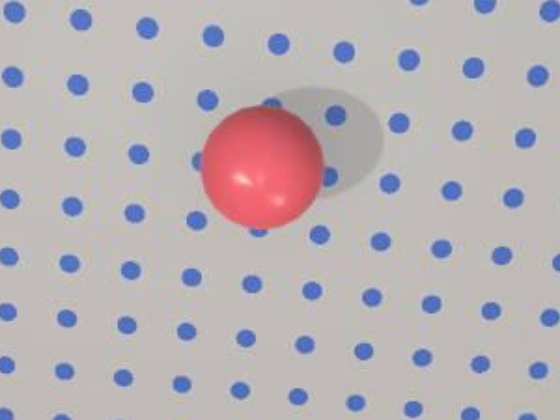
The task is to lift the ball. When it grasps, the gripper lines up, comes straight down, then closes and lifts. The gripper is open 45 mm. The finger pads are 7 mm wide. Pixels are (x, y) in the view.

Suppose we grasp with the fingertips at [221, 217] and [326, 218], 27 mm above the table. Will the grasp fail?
Yes
